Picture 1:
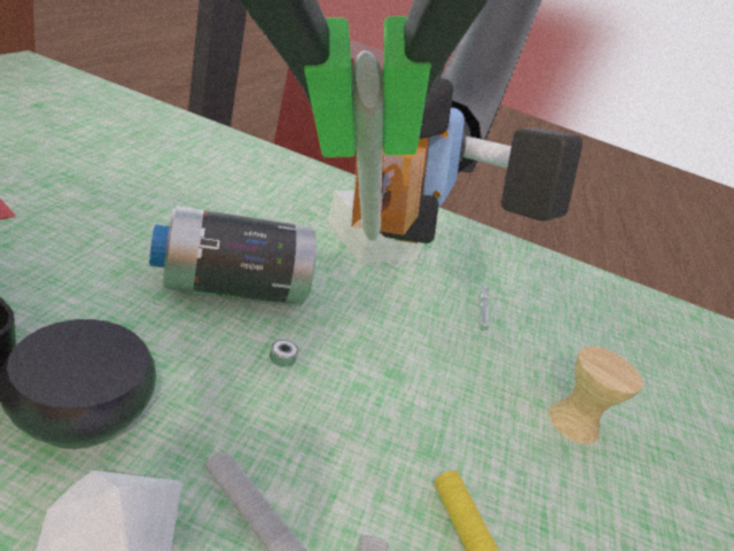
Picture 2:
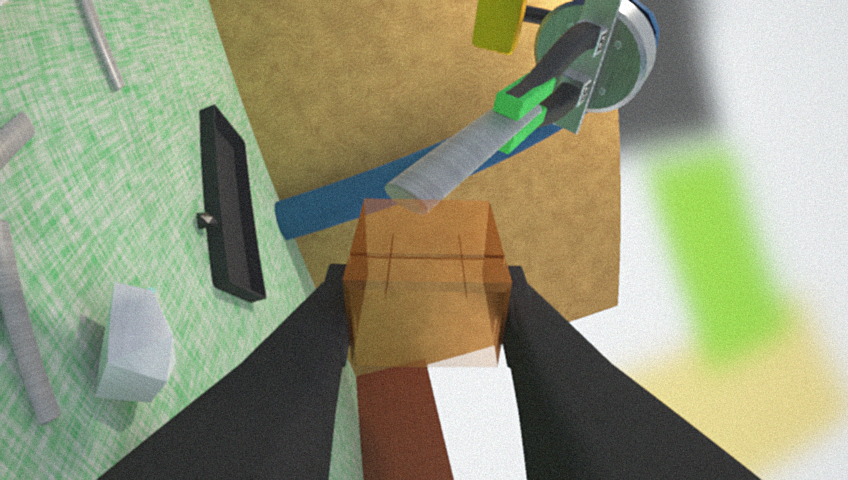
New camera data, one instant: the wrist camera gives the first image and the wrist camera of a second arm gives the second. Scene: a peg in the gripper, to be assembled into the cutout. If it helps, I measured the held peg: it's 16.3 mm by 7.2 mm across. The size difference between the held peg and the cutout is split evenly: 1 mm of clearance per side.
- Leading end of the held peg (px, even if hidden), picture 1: [371, 221]
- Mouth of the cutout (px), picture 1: [380, 193]
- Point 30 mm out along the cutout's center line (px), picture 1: [361, 208]
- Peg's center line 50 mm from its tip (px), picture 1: [369, 167]
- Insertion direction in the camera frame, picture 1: [0.25, -0.32, 0.92]
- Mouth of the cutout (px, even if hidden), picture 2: [426, 238]
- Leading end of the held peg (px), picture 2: [403, 200]
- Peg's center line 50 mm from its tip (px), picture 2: [480, 138]
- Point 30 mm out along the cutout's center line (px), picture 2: [426, 192]
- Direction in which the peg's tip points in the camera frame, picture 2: [-0.56, 0.55, -0.61]
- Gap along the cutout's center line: 20 mm
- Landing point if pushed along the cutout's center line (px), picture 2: [400, 232]
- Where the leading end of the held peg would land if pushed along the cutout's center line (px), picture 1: [382, 210]
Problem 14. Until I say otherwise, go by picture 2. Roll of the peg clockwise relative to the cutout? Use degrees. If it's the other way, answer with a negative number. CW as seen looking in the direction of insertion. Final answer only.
-14
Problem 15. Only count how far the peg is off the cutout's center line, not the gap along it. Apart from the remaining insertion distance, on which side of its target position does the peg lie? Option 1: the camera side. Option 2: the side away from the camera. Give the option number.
1
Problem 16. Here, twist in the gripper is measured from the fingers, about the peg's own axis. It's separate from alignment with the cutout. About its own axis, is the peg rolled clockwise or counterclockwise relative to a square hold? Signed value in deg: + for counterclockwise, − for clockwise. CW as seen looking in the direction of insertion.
4
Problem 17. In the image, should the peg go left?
No
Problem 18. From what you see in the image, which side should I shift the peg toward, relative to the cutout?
The right
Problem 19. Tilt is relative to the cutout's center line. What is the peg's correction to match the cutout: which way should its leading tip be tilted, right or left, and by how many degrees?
Right, 33 degrees
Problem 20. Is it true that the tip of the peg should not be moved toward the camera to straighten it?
No
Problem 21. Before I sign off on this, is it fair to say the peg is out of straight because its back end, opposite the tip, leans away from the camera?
No
